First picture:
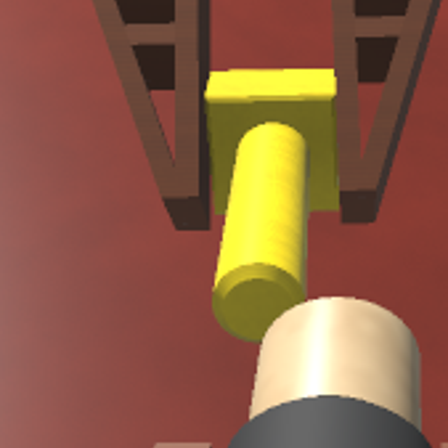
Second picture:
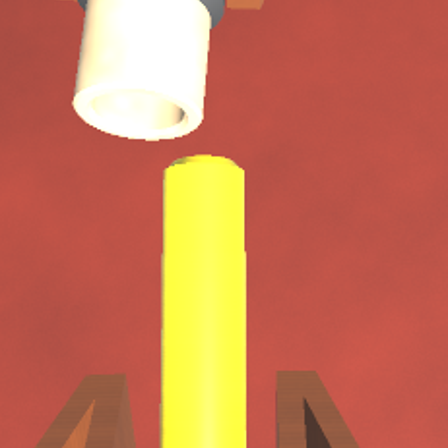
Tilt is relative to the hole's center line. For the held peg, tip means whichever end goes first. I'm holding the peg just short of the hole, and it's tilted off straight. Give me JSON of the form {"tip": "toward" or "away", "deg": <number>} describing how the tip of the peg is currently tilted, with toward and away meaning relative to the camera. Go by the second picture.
{"tip": "toward", "deg": 7}
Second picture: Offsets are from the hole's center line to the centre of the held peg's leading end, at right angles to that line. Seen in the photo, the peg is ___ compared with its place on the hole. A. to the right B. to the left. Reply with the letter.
A
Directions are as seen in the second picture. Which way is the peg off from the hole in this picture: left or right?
right
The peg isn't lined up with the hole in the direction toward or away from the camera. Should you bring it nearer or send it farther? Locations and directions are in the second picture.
Farther
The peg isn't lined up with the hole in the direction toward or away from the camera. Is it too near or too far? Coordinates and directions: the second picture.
Too near
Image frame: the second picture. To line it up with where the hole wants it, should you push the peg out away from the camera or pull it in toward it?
Push out
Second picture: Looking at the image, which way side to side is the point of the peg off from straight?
Left
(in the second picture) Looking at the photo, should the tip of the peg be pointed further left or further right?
It should be pointed further right.
